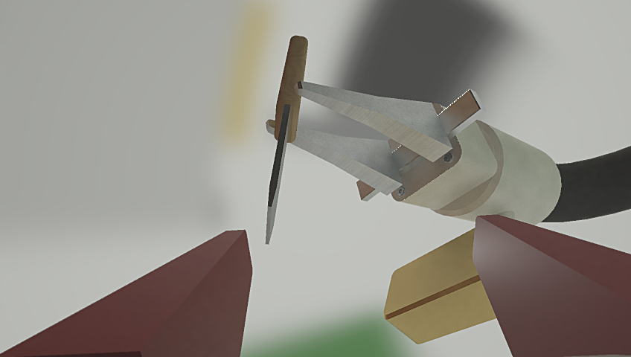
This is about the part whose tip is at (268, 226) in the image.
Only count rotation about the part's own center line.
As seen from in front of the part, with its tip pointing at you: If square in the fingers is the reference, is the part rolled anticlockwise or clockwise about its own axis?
Anticlockwise

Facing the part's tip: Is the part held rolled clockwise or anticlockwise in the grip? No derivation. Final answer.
Anticlockwise

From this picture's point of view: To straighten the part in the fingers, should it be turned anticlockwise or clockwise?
Clockwise
